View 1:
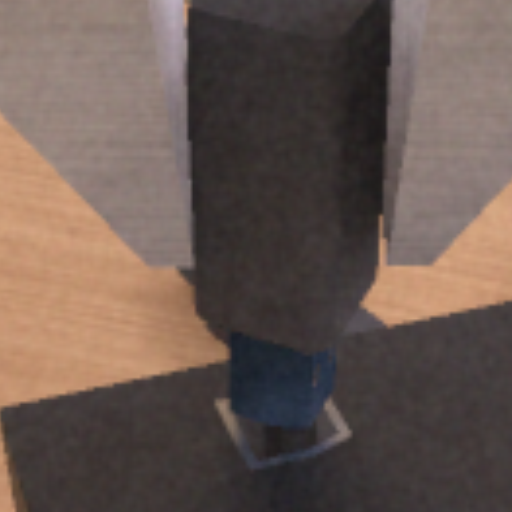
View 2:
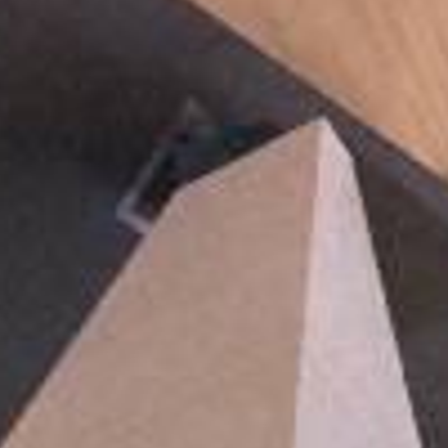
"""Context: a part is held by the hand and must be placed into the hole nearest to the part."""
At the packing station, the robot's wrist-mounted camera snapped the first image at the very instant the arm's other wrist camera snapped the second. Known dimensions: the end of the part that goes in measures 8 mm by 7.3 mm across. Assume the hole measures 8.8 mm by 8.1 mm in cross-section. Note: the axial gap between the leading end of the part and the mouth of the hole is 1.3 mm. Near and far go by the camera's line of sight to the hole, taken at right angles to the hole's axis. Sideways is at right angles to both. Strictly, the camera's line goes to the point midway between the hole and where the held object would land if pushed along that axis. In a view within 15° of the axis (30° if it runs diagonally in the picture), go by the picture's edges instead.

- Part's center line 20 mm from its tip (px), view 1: [288, 219]
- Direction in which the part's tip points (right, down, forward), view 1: [-0.01, 0.72, 0.69]
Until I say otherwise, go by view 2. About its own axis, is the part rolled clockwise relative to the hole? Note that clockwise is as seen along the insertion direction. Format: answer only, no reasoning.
Yes
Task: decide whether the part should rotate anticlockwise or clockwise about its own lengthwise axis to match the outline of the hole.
Anticlockwise
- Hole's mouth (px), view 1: [285, 423]
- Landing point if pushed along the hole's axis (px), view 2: [219, 169]
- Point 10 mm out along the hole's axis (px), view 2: [252, 217]
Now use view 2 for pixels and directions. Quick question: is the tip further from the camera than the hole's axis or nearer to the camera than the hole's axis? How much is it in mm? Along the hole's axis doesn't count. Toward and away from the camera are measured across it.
0.8 mm further
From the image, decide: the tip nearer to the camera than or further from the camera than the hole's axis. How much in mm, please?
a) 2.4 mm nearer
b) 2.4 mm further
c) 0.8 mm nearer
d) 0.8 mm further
d
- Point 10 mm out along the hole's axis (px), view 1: [281, 330]
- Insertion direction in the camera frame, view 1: [0.03, 0.81, 0.59]
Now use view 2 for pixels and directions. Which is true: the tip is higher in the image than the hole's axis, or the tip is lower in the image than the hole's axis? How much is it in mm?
2.0 mm higher
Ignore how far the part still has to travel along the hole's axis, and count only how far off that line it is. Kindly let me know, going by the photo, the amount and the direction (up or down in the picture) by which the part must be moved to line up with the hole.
Down, 2.0 mm
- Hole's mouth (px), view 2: [199, 186]
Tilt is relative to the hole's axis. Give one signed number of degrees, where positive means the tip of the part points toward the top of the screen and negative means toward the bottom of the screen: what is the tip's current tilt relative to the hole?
8
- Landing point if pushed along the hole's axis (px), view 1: [285, 409]
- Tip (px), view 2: [226, 172]
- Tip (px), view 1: [285, 397]
